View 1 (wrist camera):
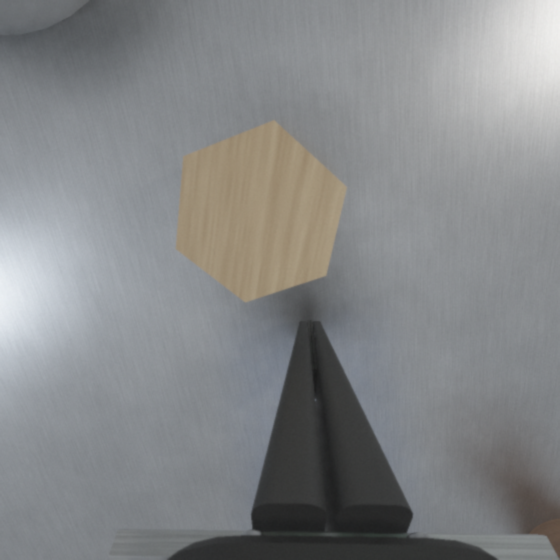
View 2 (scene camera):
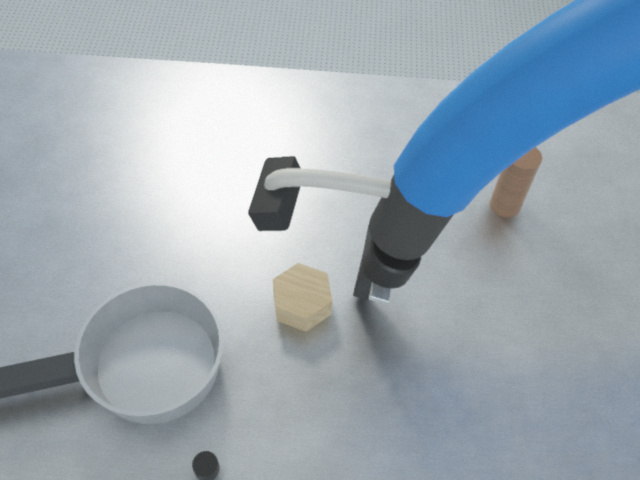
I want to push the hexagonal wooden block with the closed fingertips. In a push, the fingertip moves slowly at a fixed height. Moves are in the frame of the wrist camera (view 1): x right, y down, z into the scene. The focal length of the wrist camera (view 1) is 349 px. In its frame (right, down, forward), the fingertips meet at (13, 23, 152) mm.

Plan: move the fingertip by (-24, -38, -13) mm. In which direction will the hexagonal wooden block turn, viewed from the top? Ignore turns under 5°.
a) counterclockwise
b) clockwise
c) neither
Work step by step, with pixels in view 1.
The push goes from (309, 332) to (252, 242).
In view 1, it goes mostly up.
The center of mass is at (261, 213). Projected to the push's height, it's at (262, 209).
The push's line passes left of the center of mass.
Pushing up, left of the center of mass, turns it clockwise.
Answer: b
